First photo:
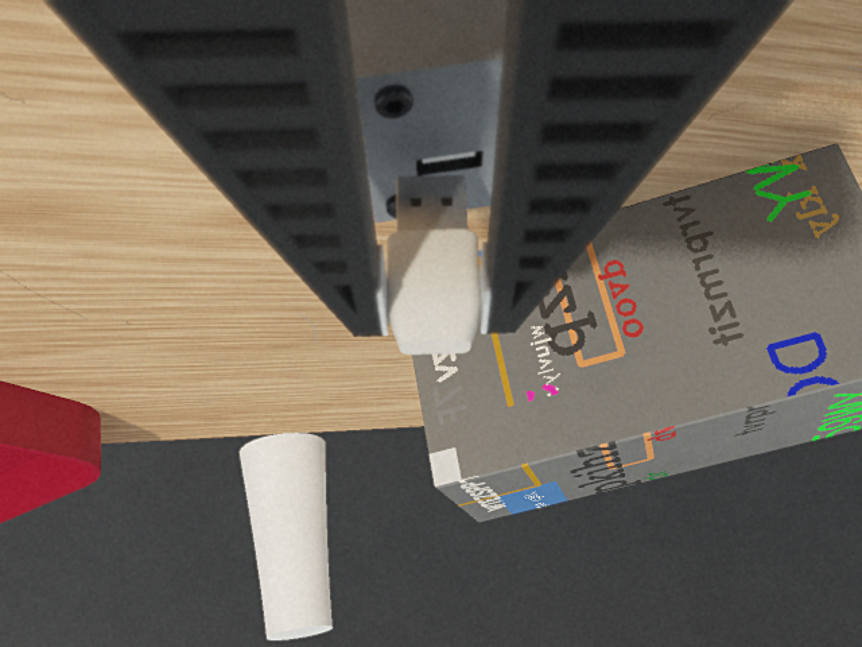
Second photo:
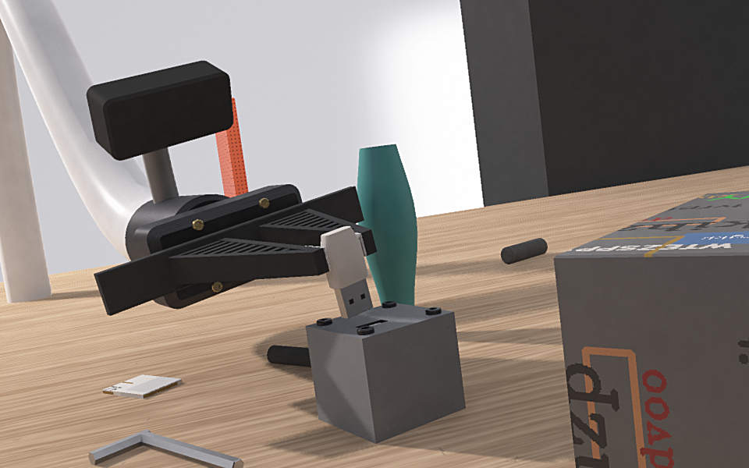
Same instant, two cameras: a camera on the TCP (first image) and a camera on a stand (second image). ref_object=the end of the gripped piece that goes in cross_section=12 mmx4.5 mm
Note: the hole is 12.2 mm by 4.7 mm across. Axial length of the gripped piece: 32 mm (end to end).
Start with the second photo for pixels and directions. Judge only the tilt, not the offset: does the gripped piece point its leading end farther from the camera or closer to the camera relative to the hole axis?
Farther

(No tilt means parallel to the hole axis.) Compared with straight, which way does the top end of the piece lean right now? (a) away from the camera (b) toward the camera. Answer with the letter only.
b

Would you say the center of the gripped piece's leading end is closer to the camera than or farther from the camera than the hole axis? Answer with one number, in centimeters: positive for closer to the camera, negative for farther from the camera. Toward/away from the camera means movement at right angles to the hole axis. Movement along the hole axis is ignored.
+0.06

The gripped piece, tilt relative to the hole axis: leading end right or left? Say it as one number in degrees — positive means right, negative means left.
+7

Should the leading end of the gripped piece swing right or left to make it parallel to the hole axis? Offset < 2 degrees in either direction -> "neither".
Left

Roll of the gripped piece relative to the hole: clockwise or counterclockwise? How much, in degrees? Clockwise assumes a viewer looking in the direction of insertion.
0 degrees
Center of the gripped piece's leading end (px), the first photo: (431,182)
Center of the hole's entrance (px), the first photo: (449,163)
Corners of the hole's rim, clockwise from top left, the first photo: (415,160), (483,150), (482,167), (416,176)
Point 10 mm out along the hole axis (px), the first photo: (459,208)
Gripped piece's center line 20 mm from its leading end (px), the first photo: (433,281)
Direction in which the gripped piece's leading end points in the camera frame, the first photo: [-0.03, -0.89, 0.45]
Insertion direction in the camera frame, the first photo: [-0.18, -0.88, 0.45]
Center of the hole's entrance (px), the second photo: (371,324)
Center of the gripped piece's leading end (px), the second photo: (357,312)
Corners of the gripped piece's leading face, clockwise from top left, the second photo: (341,318), (367,306), (373,307), (347,319)
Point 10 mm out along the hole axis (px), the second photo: (368,297)
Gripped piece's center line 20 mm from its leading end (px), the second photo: (344,261)
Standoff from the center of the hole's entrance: 0.51 cm
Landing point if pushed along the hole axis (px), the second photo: (359,326)
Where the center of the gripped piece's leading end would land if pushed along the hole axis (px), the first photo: (426,159)
